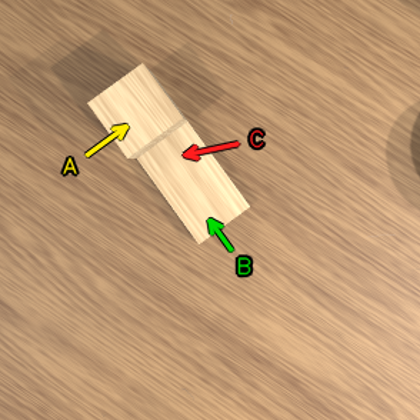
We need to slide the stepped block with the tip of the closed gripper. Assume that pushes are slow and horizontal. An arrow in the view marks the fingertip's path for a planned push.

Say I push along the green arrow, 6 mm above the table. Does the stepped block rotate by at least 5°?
No.
